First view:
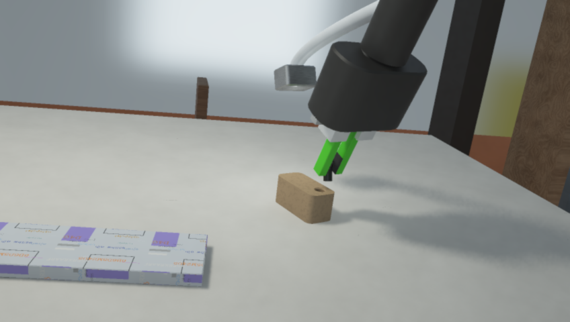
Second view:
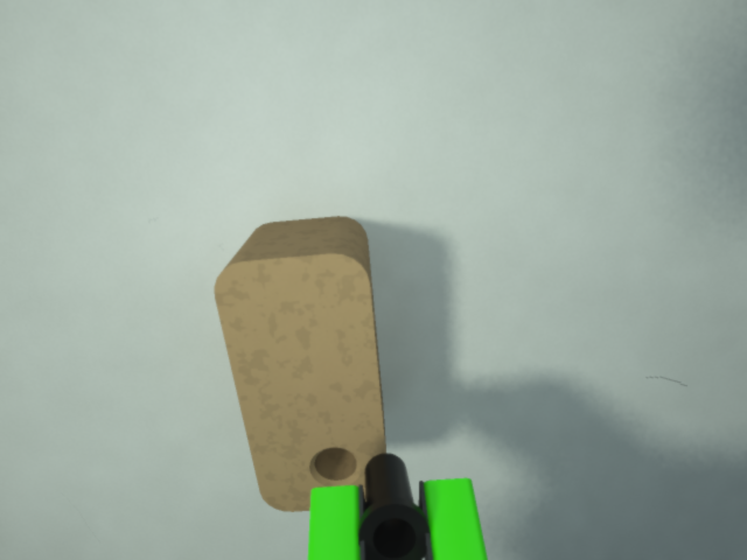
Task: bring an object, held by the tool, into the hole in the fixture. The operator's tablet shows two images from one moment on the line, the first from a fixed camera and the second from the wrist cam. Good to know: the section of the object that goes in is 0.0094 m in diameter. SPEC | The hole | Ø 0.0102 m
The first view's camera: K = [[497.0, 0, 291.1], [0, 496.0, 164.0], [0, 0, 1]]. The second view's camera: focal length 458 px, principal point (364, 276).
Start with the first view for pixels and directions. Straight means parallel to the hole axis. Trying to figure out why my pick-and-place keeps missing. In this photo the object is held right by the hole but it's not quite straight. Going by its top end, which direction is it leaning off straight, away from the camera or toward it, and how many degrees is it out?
Away from the camera, 13°

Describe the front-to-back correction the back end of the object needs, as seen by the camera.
Leaning toward the camera

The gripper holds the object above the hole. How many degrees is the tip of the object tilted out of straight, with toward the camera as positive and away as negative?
+13°

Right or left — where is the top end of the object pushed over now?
It is pushed over to the left.

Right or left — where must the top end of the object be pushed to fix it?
It must be pushed to the right.

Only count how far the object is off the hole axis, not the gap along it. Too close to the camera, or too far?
Too far.

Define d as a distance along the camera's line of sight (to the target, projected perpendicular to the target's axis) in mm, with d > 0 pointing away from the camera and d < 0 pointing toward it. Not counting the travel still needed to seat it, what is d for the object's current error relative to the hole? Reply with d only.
10.8

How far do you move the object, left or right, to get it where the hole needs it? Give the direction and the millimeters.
6.5 mm left

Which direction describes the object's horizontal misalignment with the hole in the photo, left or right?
Right

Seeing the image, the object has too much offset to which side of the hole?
The right
